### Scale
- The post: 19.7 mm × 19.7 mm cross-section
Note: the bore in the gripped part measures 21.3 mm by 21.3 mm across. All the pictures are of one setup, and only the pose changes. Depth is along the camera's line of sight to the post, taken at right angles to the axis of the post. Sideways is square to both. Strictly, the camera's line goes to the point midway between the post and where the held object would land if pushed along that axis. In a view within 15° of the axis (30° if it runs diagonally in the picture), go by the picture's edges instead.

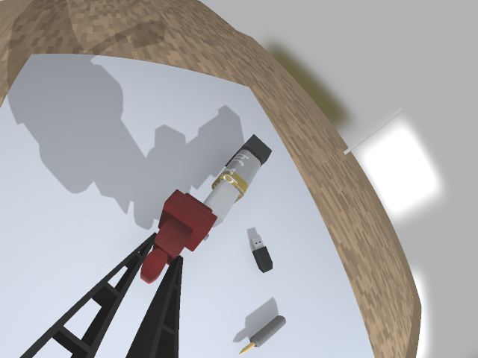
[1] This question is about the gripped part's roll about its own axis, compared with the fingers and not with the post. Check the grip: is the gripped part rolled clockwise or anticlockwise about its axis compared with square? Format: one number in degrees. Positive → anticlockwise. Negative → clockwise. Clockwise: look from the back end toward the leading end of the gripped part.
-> +18
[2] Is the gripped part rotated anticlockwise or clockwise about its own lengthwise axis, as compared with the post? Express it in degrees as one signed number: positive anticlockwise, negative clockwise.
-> +9
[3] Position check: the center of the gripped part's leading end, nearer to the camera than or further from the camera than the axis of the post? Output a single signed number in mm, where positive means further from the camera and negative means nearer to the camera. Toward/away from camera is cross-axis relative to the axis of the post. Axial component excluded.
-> -0.2
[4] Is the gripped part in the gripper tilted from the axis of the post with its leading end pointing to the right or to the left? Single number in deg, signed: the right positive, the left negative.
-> -1
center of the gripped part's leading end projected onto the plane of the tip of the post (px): [196, 207]

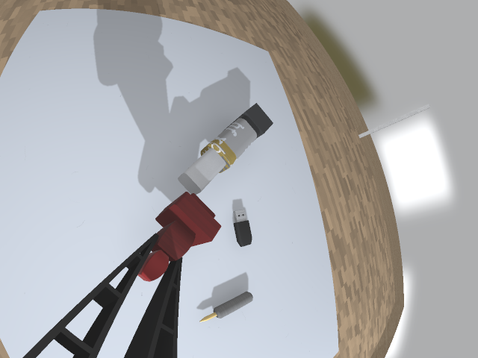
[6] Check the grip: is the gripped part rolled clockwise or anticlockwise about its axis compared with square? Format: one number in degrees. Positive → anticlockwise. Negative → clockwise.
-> +1
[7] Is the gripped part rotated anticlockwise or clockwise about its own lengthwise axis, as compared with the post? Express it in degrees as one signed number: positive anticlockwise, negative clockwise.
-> +1
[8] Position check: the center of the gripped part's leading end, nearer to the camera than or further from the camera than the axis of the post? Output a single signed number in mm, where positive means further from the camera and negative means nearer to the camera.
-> +1.5
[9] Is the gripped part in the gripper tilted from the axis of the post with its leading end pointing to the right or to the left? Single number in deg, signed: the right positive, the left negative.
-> -1
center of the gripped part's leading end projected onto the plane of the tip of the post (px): [204, 200]

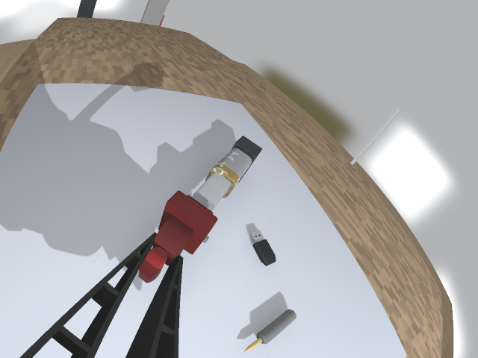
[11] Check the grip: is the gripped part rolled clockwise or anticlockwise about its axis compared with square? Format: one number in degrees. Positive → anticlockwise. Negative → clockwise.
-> +19
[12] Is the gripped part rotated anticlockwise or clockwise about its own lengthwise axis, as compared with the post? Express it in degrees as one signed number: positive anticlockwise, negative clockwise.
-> 0
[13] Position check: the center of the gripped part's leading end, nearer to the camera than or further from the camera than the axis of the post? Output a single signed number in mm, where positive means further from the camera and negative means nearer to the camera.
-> +0.3
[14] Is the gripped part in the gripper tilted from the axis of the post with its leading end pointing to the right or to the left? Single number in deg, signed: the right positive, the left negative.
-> 0
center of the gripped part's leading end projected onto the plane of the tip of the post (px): [201, 205]

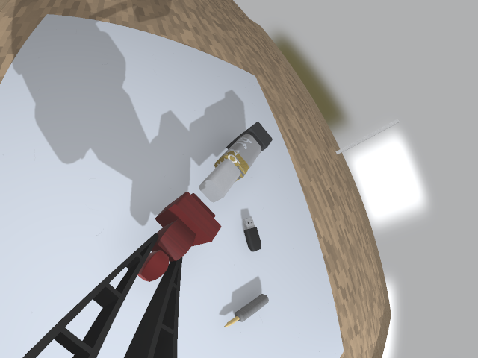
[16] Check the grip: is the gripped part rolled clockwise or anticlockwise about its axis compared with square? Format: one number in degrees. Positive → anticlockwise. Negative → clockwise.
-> 0
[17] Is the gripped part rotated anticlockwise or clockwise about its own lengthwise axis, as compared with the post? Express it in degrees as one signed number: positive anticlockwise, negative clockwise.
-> 0
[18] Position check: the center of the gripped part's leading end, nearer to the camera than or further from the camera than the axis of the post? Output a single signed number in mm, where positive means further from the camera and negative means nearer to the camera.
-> 0.0
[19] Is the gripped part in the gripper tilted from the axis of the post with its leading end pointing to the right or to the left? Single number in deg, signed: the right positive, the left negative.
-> 0
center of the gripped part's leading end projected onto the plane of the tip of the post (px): [211, 191]

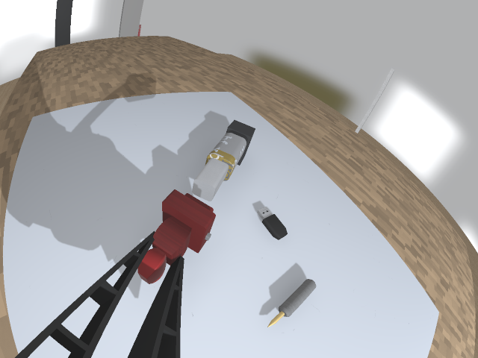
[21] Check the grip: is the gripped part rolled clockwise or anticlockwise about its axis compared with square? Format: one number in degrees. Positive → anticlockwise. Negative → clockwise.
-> +27
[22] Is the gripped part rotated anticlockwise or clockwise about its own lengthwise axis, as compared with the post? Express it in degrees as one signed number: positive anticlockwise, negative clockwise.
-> -1
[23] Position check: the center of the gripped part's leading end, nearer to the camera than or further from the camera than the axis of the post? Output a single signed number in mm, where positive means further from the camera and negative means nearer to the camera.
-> -3.2
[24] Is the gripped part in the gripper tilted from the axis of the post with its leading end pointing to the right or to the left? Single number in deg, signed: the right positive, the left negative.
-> +6
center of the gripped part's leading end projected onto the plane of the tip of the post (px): [208, 191]
